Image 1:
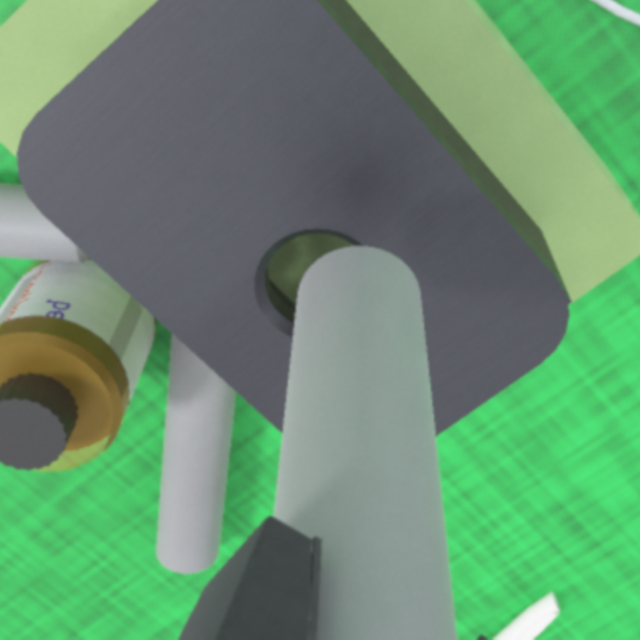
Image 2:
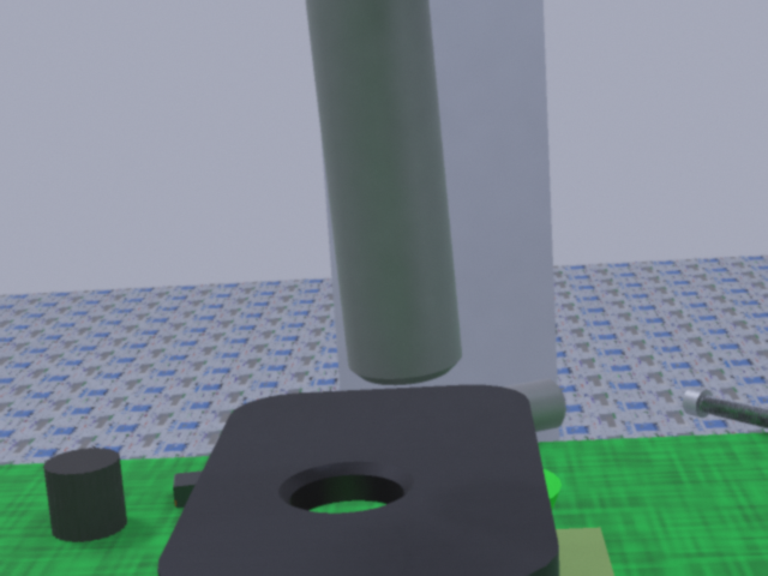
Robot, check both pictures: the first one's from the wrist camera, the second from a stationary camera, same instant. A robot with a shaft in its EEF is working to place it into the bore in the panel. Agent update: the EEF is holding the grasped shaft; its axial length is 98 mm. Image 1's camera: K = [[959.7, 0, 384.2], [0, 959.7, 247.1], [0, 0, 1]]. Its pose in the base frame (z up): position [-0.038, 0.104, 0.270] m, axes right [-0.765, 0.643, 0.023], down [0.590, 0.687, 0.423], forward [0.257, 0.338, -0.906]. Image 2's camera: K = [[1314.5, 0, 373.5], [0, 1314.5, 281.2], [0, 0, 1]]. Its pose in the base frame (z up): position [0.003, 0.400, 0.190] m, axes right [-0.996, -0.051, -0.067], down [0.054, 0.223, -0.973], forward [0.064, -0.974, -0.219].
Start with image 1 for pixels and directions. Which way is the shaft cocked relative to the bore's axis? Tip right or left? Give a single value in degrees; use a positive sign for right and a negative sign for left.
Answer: 0
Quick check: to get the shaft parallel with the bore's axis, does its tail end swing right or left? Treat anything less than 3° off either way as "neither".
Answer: neither
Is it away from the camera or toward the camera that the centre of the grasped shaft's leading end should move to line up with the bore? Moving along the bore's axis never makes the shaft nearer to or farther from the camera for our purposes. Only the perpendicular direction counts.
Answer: away
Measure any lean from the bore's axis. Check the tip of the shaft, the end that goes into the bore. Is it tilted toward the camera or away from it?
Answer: Toward the camera
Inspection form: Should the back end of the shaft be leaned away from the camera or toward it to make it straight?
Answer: The back end should be leaned 3° toward the camera.
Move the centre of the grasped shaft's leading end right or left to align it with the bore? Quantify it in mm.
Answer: left, 7.7 mm
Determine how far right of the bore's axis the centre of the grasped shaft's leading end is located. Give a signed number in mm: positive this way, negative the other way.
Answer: +7.7
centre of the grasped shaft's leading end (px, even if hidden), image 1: [359, 294]
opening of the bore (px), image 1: [318, 287]
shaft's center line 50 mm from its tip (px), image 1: [359, 493]
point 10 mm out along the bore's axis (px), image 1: [316, 311]
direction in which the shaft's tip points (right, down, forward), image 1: [-0.02, -0.48, 0.88]
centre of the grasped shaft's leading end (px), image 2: [406, 369]
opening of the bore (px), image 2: [346, 485]
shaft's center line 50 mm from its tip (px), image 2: [378, 103]
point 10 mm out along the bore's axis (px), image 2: [342, 436]
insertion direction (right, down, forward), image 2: [0.07, 0.97, 0.22]
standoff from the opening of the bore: 21.8 mm
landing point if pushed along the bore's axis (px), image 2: [413, 478]
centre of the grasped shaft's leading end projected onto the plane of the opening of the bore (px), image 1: [359, 242]
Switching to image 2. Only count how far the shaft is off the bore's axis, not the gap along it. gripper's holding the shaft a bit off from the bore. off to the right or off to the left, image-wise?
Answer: to the right
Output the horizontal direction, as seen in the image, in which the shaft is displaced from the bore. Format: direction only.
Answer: right
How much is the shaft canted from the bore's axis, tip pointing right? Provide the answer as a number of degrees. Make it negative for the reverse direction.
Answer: +2
